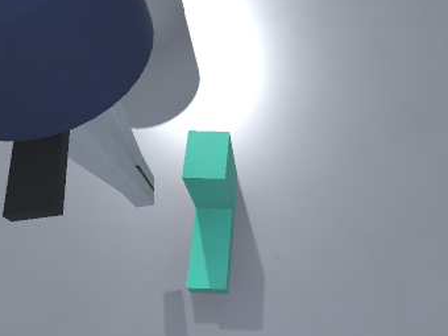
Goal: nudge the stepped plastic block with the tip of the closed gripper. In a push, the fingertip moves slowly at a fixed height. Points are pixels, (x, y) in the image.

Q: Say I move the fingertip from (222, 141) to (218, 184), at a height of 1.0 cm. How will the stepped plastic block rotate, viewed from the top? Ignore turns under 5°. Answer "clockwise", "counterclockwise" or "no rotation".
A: no rotation
